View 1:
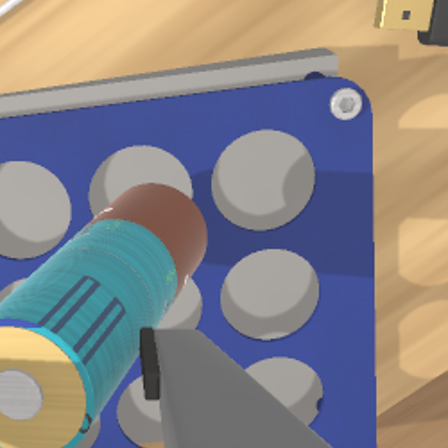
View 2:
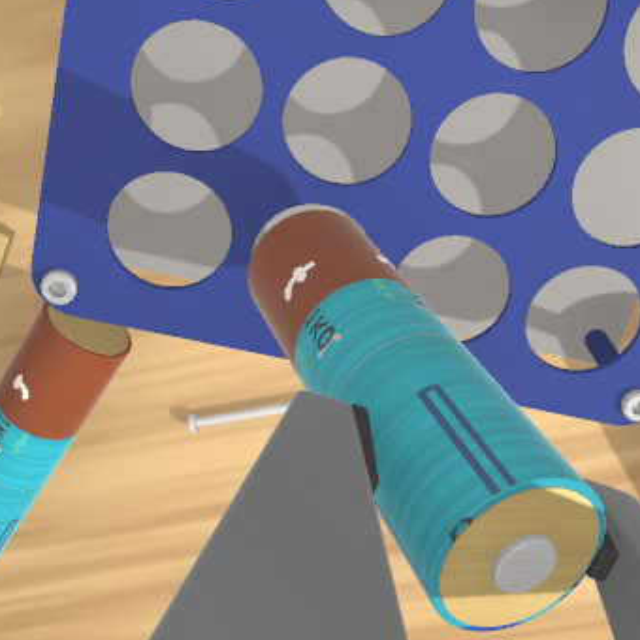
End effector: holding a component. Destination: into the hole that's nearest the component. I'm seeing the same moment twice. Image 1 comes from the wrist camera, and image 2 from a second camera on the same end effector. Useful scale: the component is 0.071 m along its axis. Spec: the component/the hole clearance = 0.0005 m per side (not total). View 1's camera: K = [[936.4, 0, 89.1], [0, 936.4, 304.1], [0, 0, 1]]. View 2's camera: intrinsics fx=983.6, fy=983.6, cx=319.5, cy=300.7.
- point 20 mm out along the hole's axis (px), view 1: [146, 225]
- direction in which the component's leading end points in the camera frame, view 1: [0.32, -0.37, 0.87]
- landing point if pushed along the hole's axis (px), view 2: [307, 239]
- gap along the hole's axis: 13.4 mm
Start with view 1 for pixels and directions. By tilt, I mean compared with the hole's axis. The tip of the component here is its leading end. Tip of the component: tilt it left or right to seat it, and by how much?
Left by 19°
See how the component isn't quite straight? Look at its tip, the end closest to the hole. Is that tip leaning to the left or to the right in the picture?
Right
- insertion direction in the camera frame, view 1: [0.00, -0.37, 0.93]
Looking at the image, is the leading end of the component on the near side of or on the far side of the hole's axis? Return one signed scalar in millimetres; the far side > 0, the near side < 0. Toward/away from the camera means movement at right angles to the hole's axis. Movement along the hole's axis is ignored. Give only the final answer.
+4.3
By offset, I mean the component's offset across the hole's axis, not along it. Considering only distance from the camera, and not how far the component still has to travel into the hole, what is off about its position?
It is too far from the camera
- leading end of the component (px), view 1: [155, 234]
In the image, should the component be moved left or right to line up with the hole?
Left
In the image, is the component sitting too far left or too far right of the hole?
Right
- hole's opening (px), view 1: [140, 197]
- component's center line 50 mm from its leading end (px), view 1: [69, 333]
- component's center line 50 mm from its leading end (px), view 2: [439, 447]
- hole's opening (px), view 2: [312, 262]
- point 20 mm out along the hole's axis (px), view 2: [314, 308]
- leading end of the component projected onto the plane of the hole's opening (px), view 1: [151, 215]
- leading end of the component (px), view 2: [308, 267]
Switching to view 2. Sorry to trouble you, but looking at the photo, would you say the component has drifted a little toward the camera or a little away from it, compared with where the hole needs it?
toward
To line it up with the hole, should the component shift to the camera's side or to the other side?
the other side
